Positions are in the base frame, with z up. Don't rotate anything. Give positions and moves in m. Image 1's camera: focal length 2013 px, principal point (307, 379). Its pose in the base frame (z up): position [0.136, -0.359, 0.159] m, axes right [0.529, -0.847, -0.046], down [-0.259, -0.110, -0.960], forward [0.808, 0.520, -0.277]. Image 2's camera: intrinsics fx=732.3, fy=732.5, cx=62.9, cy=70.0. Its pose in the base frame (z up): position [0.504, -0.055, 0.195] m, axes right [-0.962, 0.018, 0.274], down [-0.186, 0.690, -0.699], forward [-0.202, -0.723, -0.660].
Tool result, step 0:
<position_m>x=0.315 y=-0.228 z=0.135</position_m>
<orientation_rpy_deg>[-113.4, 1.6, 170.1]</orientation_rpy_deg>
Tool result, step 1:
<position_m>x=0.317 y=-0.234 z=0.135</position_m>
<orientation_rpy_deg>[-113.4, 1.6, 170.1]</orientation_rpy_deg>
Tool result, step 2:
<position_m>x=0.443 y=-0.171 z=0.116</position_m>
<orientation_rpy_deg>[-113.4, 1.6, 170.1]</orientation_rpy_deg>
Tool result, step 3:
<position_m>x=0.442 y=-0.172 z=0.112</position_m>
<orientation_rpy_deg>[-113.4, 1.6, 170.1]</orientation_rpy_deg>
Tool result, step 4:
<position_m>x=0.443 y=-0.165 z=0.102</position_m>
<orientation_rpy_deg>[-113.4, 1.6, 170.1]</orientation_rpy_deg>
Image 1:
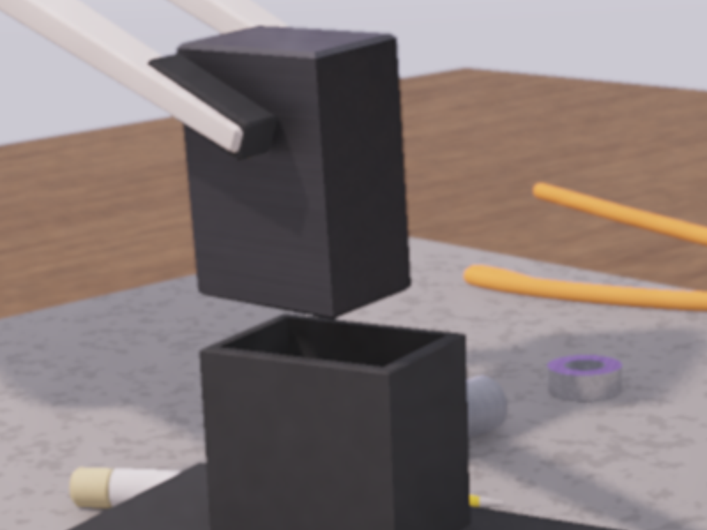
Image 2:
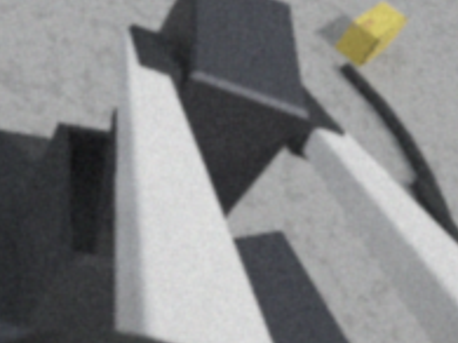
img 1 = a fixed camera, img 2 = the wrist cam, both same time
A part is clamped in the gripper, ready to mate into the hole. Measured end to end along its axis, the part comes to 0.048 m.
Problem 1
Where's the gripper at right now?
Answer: x=0.443 y=-0.165 z=0.102
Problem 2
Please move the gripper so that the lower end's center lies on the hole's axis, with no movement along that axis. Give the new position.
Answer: x=0.447 y=-0.169 z=0.102
